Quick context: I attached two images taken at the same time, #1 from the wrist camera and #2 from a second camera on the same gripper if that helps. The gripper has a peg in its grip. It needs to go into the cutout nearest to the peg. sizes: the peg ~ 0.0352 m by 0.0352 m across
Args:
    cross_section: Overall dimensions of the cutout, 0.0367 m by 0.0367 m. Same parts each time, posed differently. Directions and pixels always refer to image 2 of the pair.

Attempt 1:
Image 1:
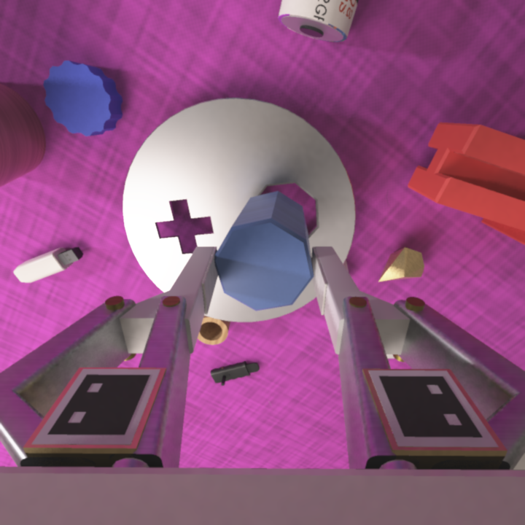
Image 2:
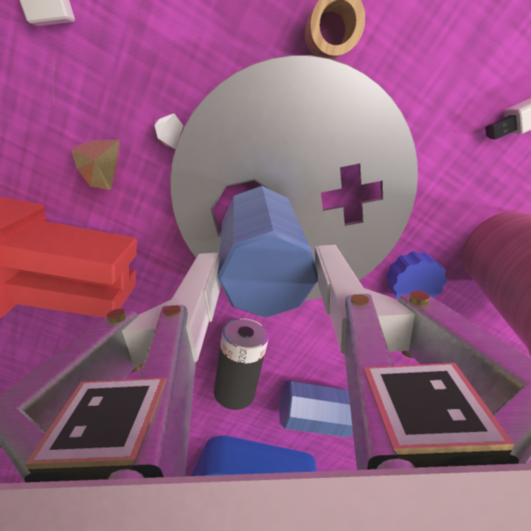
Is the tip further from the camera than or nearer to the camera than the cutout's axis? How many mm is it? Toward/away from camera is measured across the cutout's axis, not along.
2 mm nearer
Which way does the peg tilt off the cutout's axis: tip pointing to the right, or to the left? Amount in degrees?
4° left
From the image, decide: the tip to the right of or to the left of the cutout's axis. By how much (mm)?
6 mm right
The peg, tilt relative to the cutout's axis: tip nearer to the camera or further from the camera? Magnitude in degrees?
2° nearer
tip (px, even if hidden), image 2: [259, 221]
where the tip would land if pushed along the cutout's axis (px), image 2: [259, 213]

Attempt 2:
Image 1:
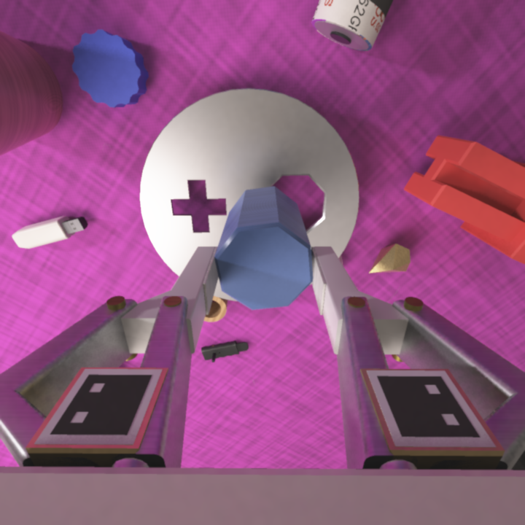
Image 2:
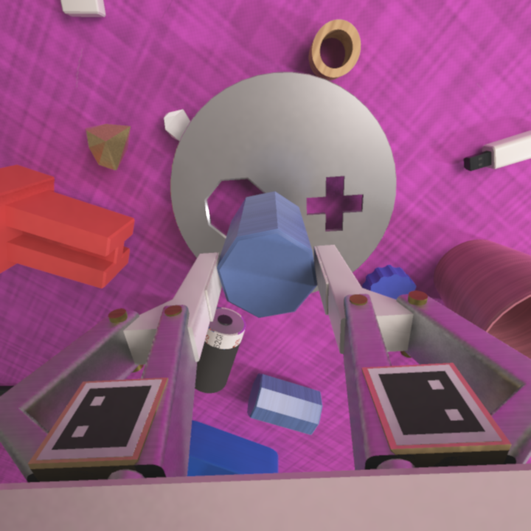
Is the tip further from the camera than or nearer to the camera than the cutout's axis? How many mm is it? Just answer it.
5 mm nearer
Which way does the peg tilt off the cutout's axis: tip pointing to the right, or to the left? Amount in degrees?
2° left
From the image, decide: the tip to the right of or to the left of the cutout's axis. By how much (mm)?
18 mm right
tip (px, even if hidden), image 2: [267, 226]
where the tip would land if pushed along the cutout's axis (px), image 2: [269, 210]

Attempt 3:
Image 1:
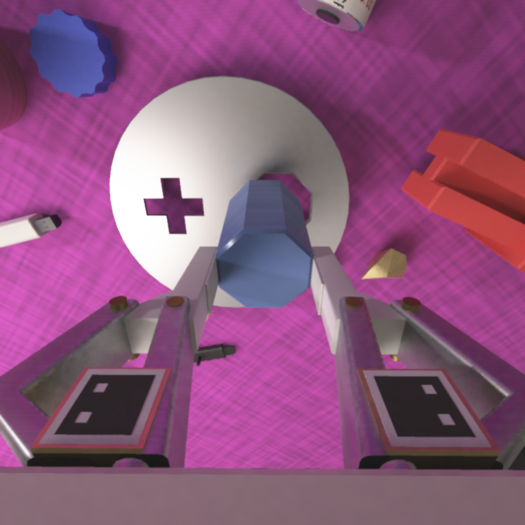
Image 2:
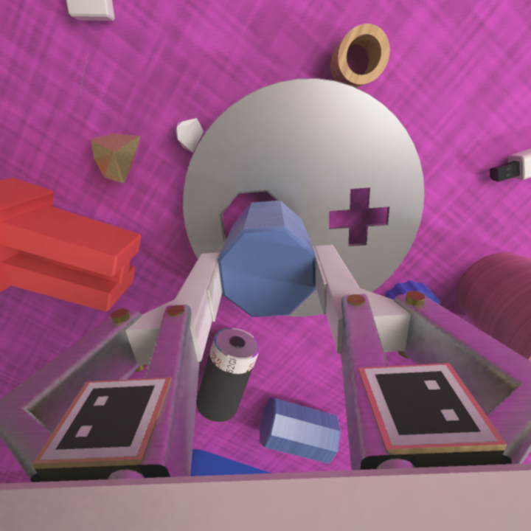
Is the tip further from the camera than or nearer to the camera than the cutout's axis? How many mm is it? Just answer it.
1 mm further
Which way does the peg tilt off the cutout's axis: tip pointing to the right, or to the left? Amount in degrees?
1° right
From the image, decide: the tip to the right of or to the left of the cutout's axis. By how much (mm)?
7 mm right
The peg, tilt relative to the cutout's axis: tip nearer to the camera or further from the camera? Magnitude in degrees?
3° further
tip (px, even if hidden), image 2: [268, 234]
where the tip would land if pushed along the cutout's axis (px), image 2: [268, 227]

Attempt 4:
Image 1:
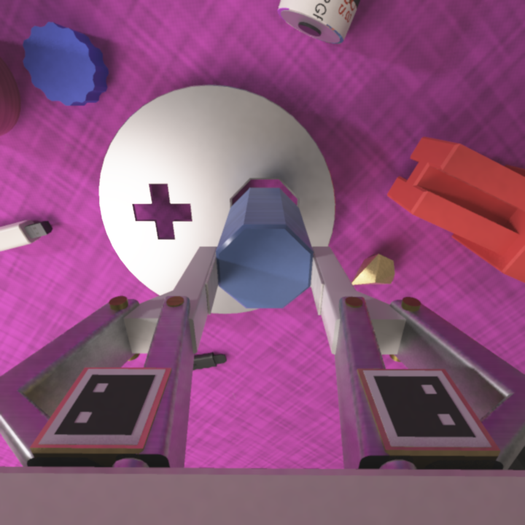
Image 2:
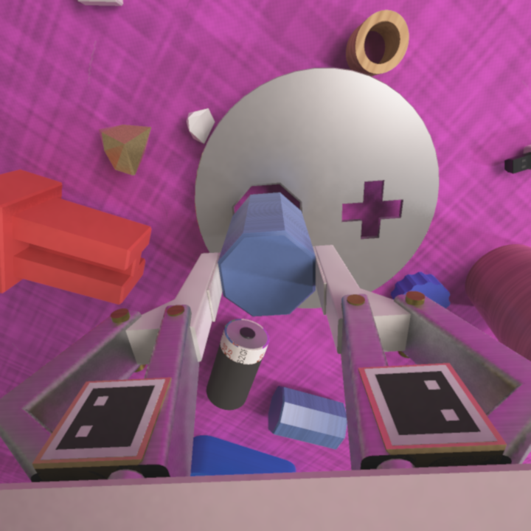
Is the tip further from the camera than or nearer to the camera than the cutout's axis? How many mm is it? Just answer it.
0 mm
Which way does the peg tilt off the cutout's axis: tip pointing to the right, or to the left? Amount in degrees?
0°
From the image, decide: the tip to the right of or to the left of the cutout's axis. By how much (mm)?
0 mm
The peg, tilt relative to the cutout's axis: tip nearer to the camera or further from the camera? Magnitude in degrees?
0°
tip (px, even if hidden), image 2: [267, 226]
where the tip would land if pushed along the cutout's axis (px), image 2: [267, 218]
